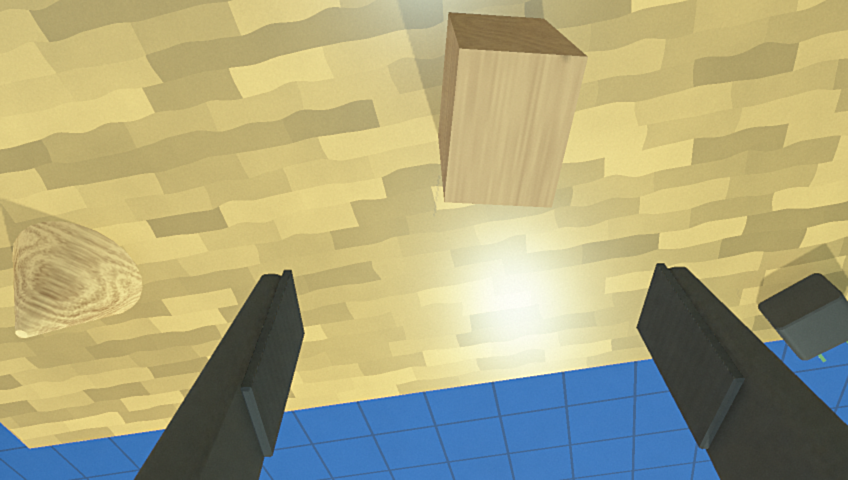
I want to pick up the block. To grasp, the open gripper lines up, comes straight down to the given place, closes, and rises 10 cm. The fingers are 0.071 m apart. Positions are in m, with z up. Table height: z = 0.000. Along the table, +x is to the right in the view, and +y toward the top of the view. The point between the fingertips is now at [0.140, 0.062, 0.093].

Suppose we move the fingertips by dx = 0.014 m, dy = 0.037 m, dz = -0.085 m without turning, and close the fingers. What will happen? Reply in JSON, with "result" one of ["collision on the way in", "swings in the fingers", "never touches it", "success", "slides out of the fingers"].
{"result": "success"}

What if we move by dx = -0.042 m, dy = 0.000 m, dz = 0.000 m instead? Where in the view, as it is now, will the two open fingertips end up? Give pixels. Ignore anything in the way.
[91, 303] and [439, 297]

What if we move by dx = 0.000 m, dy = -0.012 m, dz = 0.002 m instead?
[305, 351] and [634, 345]
